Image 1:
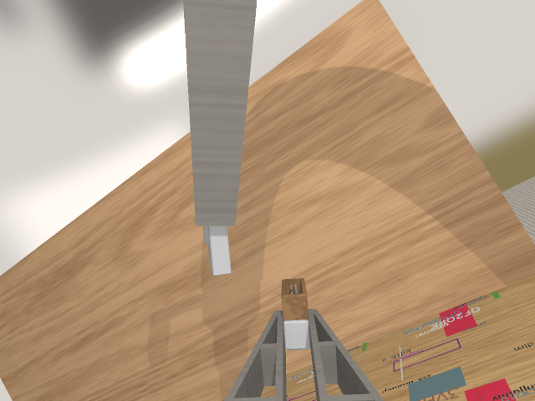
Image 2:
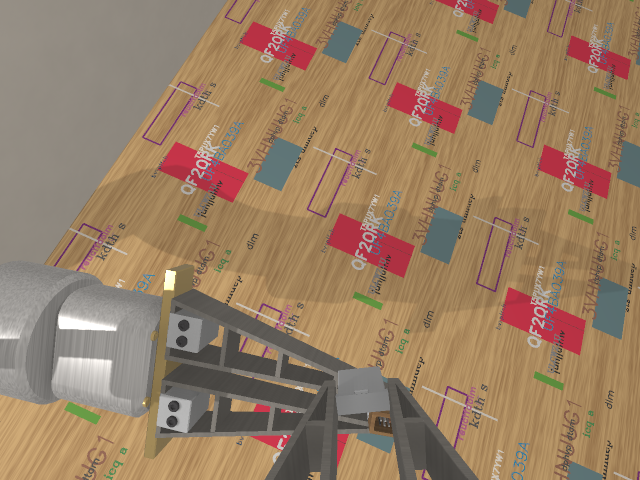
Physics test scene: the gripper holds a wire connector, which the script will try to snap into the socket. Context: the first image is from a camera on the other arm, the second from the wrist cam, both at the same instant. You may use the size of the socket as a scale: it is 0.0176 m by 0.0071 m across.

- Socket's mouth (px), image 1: (293, 286)
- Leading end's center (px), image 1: (220, 268)
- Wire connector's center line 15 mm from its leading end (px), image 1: (216, 229)
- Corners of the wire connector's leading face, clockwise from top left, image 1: (209, 263), (225, 261), (231, 273), (213, 276)
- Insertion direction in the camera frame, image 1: [0.08, 0.99, 0.10]
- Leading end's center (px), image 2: (359, 375)
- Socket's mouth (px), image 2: (394, 426)
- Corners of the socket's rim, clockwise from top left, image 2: (376, 415), (415, 422), (412, 437), (373, 430)
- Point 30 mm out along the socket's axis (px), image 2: (404, 469)
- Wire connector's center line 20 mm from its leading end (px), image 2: (362, 398)
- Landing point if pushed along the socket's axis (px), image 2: (357, 360)
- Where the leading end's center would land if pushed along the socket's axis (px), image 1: (223, 309)

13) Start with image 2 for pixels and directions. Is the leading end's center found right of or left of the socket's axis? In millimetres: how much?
Left, 10.4 mm

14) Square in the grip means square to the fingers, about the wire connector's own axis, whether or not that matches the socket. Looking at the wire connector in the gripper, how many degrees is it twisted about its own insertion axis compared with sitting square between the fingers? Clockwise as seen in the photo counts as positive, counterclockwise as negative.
-3°

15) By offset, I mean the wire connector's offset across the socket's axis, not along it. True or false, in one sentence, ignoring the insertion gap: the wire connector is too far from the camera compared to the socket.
False, it is not too far from the camera.

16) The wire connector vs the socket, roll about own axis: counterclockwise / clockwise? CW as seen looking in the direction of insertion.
Counterclockwise

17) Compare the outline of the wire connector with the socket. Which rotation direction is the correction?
Clockwise

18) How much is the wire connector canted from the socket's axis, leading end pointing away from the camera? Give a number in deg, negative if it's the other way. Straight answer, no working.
0
